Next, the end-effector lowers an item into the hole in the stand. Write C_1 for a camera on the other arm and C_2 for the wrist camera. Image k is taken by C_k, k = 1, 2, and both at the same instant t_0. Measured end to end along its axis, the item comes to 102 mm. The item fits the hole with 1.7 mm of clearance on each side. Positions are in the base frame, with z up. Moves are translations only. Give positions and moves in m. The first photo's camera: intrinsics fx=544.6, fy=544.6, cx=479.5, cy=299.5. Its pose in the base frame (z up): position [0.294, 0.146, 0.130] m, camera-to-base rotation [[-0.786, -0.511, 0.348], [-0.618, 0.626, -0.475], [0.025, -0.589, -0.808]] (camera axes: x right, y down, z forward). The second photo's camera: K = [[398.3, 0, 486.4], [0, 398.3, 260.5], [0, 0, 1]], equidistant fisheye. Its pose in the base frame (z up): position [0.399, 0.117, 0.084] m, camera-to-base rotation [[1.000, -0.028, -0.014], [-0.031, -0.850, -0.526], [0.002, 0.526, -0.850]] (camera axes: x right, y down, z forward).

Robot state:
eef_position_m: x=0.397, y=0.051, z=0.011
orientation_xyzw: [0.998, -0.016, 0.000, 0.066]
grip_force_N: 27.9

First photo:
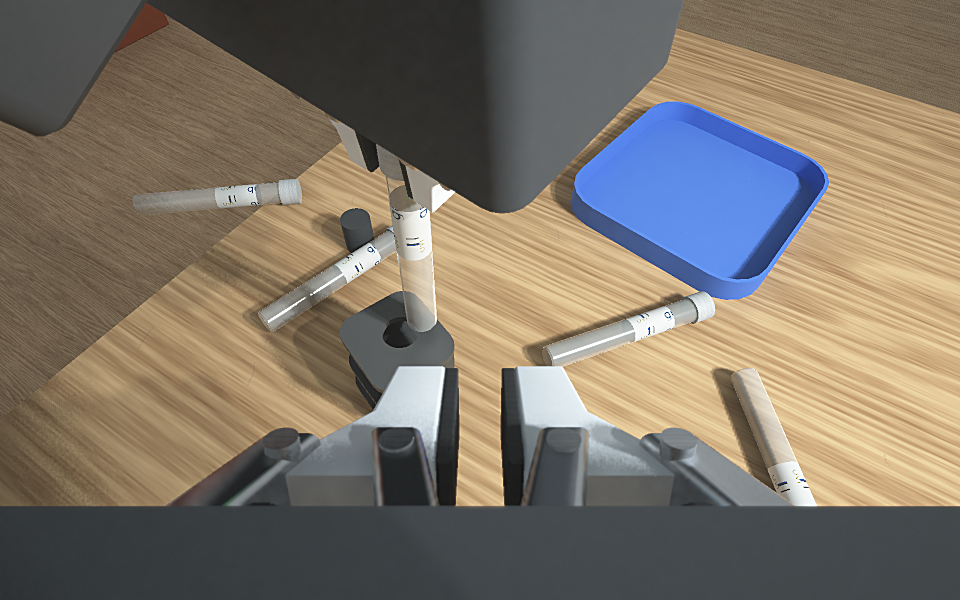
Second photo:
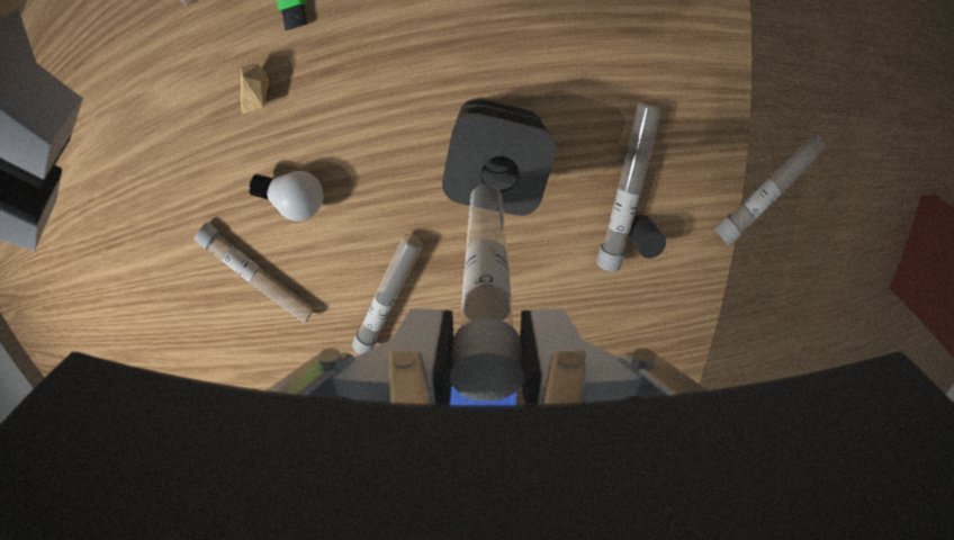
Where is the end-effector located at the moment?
x=0.397, y=0.051, z=0.011

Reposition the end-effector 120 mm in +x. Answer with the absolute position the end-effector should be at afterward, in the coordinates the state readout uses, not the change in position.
x=0.517, y=0.051, z=0.011
